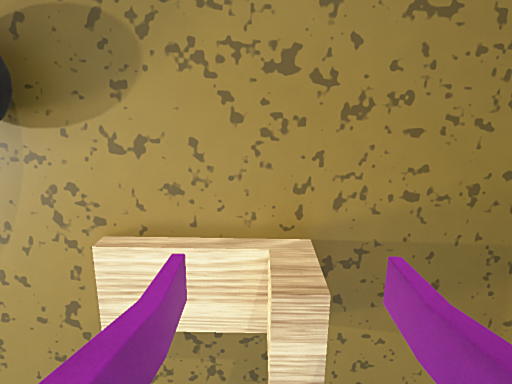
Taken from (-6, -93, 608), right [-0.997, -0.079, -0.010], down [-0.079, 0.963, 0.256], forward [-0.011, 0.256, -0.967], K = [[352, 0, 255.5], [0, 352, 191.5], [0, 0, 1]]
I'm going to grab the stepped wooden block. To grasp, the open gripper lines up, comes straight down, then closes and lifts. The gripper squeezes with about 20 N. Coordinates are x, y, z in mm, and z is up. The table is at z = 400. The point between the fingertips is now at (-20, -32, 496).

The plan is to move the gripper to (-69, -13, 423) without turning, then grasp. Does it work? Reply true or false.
false
